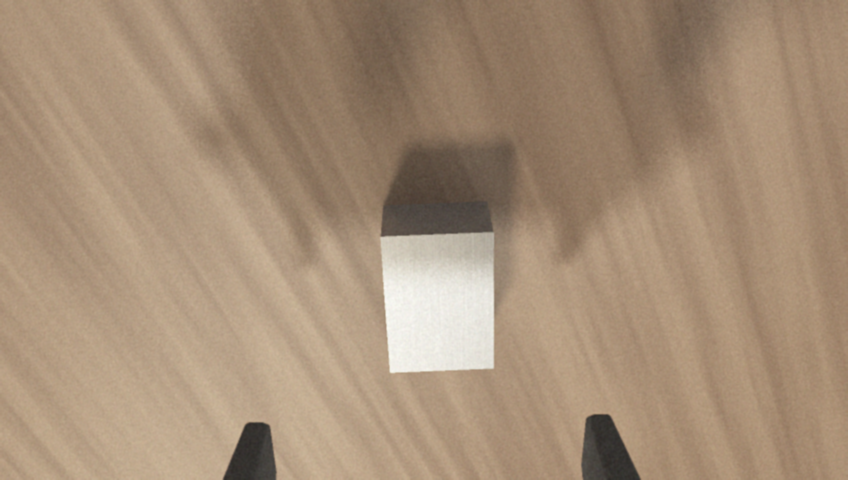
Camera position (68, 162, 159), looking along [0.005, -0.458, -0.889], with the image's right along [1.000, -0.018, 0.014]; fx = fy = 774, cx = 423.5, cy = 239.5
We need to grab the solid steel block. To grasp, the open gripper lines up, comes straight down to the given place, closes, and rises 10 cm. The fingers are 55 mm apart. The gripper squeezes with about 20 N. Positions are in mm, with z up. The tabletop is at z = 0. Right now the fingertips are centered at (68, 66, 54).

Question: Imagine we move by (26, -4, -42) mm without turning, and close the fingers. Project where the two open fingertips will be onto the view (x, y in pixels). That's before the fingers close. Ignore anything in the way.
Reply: (419, 332) and (661, 326)

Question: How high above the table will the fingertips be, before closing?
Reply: 12 mm

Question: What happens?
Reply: A finger hits the solid steel block on the way in.

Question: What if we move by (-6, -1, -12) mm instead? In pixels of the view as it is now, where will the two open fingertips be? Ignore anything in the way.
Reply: (251, 411) and (537, 405)

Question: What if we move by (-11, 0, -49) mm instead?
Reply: (258, 304) and (494, 299)

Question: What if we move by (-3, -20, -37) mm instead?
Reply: (296, 404) and (533, 398)

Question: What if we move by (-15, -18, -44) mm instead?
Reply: (247, 380) and (478, 375)
